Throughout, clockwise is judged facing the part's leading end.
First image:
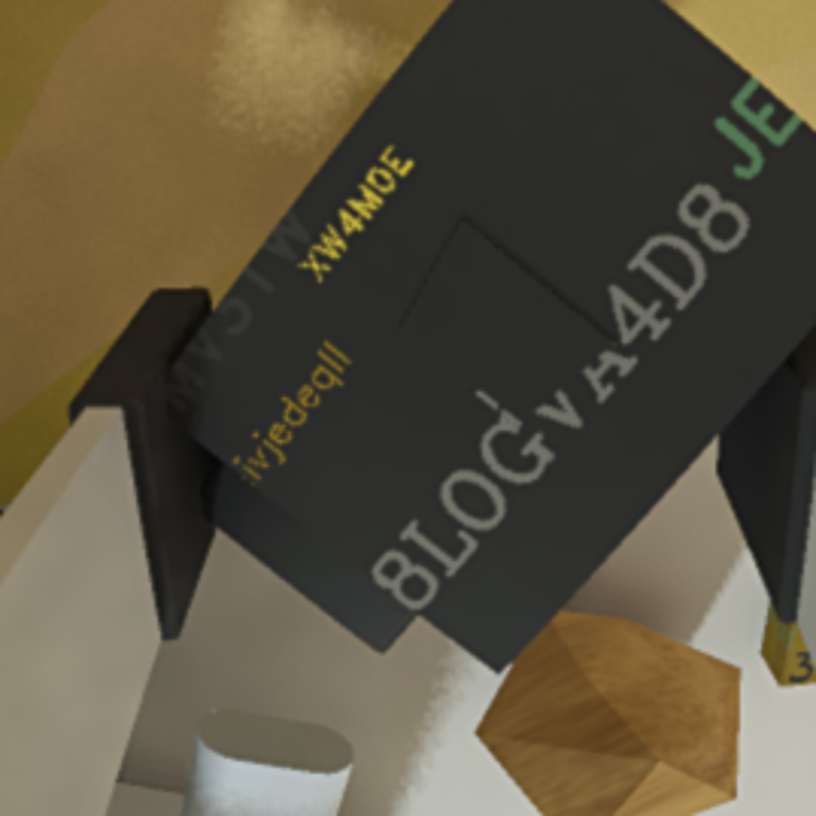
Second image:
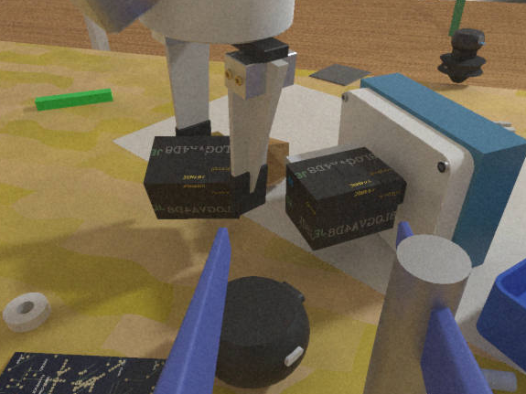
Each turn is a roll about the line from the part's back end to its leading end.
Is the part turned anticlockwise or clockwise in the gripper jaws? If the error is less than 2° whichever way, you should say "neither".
Anticlockwise
